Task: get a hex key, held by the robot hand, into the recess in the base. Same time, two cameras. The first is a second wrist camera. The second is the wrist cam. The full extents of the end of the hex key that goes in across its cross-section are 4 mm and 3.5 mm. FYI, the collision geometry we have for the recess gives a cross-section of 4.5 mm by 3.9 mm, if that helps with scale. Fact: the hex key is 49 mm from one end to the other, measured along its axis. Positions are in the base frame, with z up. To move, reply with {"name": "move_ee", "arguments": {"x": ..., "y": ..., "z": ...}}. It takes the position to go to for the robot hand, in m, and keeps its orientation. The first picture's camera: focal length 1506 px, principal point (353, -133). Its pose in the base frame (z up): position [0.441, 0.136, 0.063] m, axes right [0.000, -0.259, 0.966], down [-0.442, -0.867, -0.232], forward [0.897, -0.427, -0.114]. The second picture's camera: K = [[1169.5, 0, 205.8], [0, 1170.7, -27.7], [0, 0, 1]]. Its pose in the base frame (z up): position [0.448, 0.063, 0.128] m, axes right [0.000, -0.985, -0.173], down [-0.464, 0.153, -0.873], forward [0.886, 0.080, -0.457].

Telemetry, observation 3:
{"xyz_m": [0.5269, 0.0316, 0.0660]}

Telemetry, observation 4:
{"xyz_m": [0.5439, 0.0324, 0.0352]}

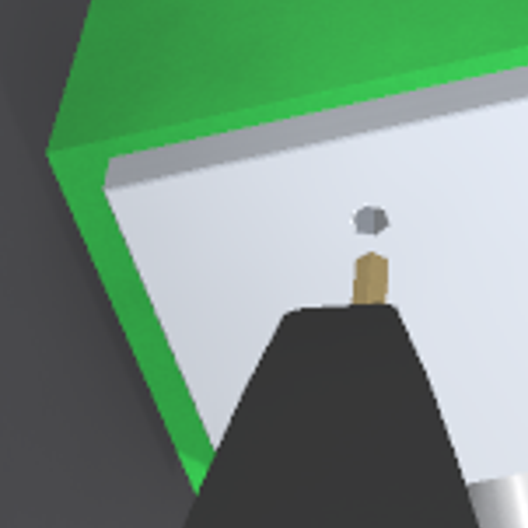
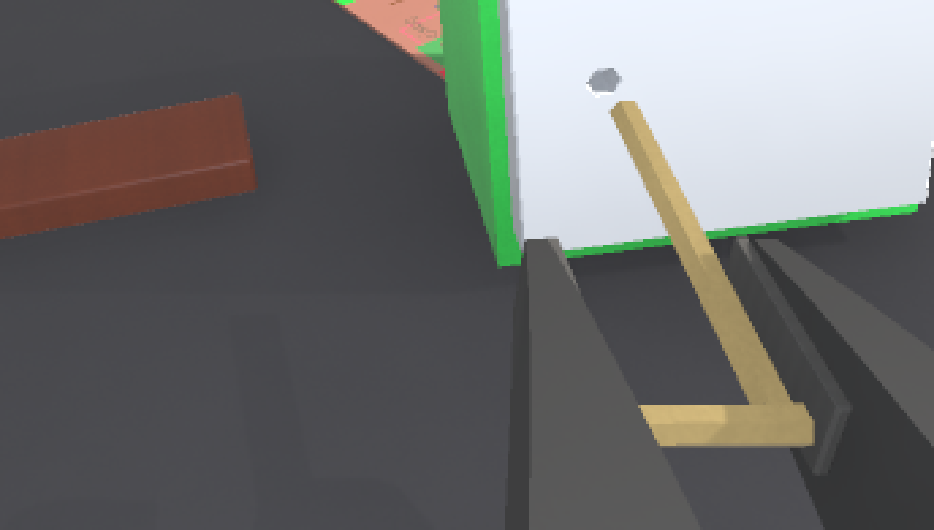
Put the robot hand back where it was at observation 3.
{"name": "move_ee", "arguments": {"x": 0.5269, "y": 0.0316, "z": 0.0660}}
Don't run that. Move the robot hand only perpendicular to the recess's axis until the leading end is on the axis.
{"name": "move_ee", "arguments": {"x": 0.5439, "y": 0.0329, "z": 0.0351}}
